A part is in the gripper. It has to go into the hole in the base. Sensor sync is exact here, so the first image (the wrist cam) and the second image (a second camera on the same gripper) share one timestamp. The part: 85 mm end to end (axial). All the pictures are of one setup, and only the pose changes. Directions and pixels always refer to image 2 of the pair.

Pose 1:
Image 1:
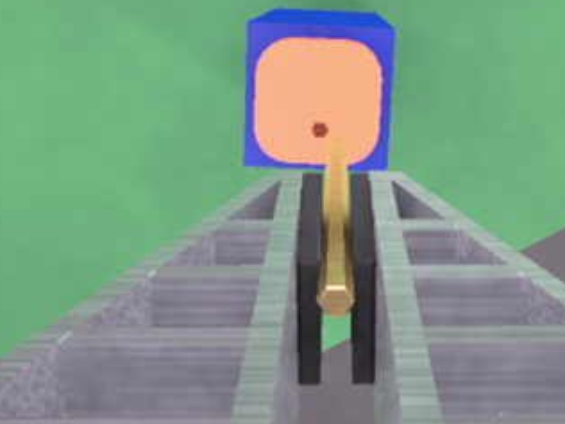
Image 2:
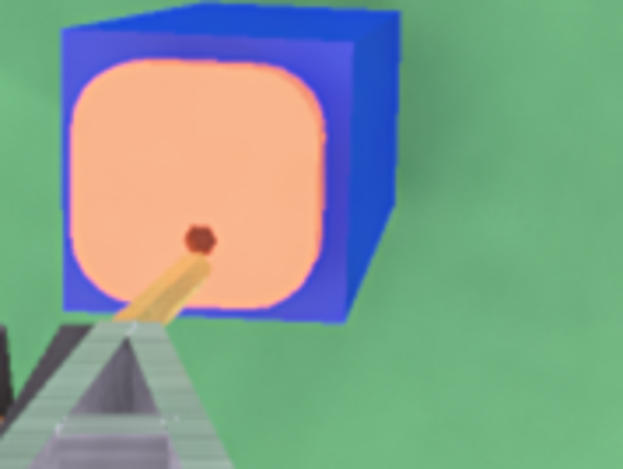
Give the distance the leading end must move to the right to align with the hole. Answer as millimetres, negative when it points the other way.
-3
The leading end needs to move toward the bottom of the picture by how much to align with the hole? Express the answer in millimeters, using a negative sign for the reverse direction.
1
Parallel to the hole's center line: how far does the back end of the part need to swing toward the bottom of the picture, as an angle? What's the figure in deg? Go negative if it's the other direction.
1
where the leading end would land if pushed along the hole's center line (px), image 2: (232, 229)

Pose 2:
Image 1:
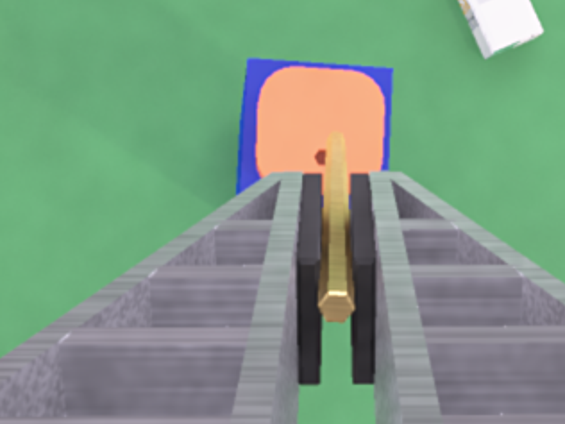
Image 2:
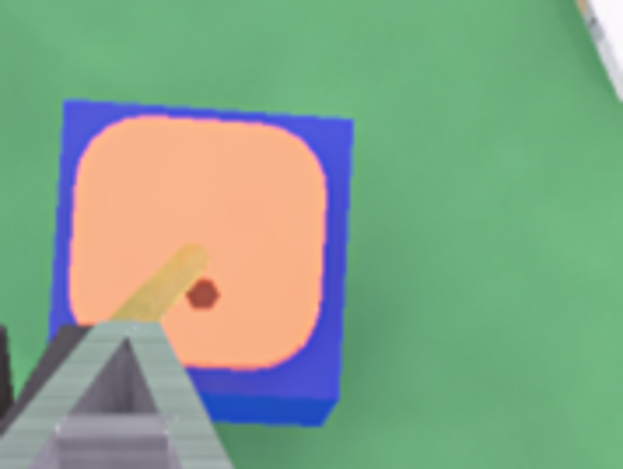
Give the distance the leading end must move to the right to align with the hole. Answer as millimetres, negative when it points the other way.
0
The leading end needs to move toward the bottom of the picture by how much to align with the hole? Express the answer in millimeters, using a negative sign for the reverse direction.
1
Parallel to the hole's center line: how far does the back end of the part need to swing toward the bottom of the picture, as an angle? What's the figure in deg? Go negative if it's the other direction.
-17
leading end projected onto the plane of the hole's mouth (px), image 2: (203, 283)

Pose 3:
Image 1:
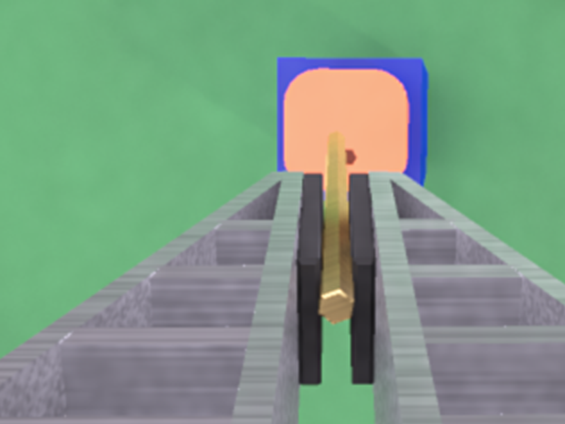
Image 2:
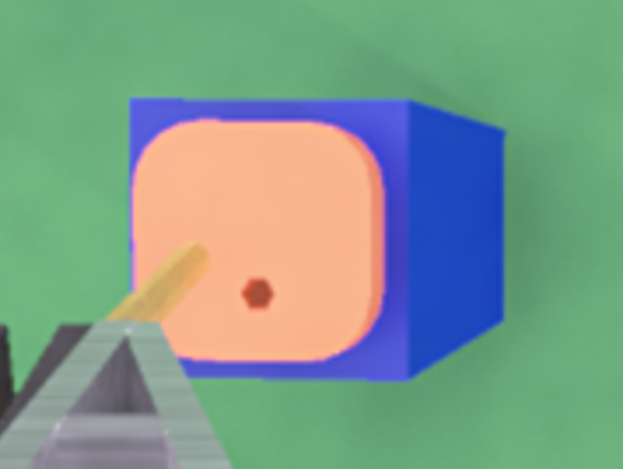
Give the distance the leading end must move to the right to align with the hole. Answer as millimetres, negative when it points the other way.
0
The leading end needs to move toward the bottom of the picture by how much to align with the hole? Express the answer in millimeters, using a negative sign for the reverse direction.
4
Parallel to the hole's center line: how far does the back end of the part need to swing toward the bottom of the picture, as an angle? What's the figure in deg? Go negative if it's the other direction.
-8
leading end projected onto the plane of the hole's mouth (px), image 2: (260, 250)

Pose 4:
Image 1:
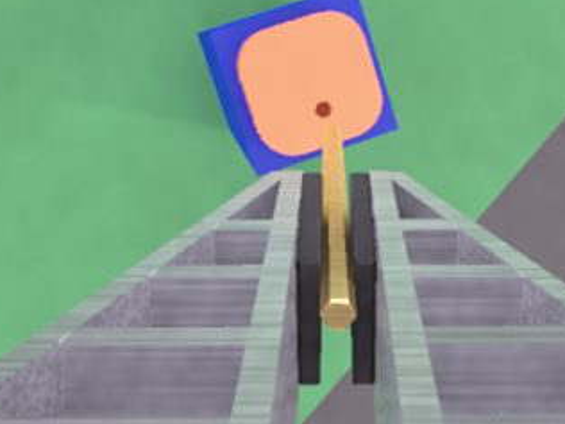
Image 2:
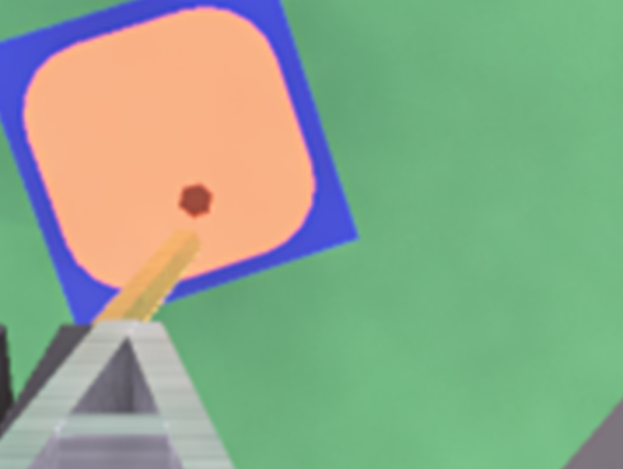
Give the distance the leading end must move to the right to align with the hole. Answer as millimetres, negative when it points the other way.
1
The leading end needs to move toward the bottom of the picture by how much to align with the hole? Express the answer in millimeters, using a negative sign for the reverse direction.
-3
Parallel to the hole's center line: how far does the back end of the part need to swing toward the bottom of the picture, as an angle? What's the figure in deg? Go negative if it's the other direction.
-5
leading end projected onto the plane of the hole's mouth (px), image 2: (185, 227)

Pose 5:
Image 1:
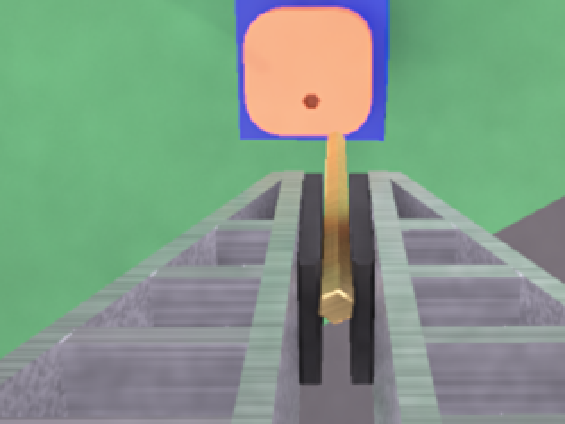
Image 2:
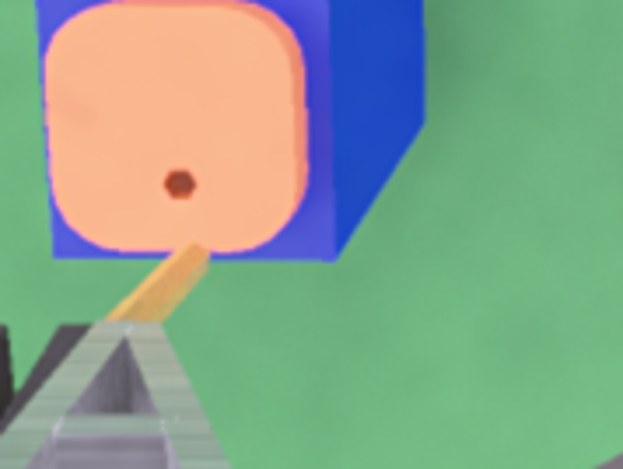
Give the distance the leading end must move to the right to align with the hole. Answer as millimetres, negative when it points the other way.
-6
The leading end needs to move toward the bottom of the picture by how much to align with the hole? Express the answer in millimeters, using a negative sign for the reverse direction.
-2
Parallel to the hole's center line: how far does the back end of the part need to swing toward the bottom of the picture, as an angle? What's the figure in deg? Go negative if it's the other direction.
3
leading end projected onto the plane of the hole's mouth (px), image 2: (241, 209)

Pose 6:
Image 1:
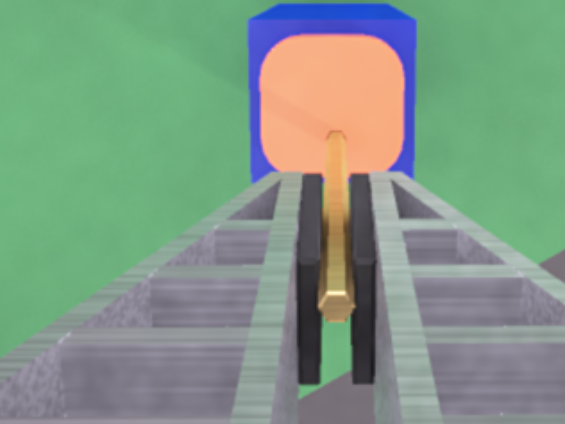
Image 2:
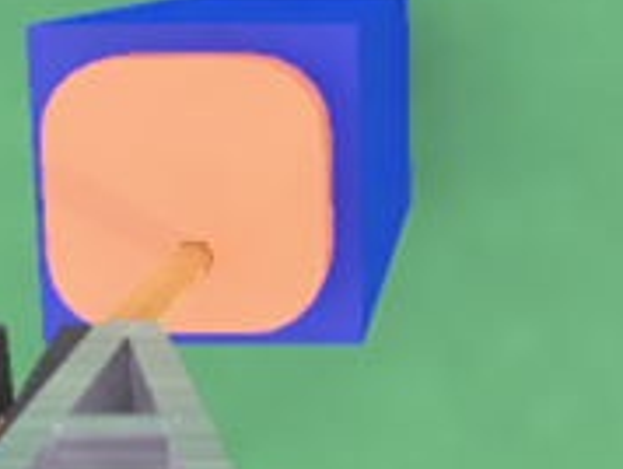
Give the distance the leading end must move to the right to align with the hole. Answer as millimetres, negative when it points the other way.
0
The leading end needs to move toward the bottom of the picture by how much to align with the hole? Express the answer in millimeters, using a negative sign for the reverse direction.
0
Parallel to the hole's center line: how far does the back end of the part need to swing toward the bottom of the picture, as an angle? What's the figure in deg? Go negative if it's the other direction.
0
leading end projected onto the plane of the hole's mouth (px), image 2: (194, 258)
